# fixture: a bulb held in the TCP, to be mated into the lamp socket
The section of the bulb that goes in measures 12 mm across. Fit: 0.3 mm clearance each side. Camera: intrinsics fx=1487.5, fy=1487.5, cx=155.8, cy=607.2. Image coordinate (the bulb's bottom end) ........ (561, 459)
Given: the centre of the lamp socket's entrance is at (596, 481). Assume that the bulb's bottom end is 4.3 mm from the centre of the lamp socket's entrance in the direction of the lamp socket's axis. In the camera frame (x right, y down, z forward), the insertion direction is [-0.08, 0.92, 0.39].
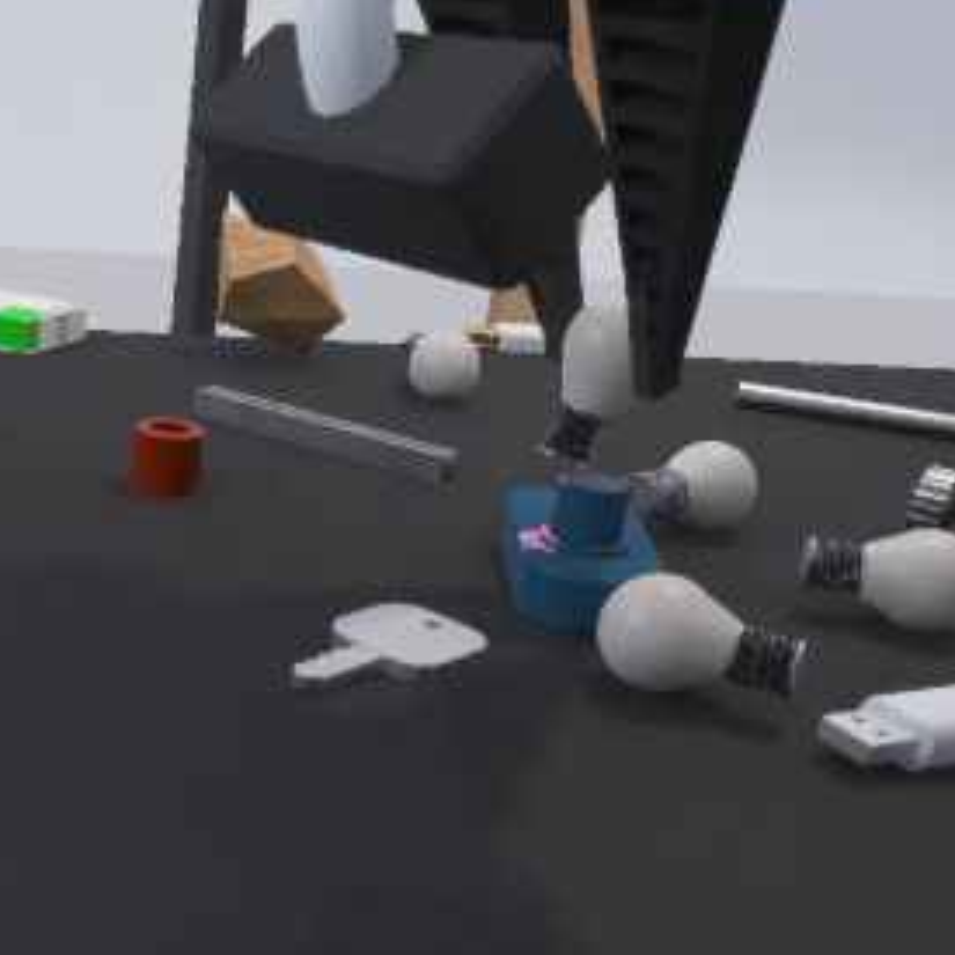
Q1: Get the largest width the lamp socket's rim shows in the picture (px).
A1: 59
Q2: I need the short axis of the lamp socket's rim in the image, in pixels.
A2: 16
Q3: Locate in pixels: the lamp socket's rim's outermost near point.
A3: (594, 489)
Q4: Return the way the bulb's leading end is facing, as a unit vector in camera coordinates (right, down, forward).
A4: [-0.40, 0.88, 0.25]
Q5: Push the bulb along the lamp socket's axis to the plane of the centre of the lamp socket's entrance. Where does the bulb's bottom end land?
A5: (557, 477)
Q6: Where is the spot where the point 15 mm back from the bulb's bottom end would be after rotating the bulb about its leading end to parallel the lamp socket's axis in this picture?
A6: (574, 393)
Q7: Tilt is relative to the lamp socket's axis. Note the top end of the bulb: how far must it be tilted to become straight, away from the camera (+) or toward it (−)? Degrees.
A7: -12°
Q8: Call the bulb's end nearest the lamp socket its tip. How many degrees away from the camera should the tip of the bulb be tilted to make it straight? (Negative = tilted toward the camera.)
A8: 12°
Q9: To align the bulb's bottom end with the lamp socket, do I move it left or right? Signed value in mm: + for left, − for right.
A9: -8.3
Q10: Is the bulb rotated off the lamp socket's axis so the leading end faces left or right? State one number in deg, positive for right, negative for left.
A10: -16
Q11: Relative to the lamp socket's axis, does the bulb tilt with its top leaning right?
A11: Yes
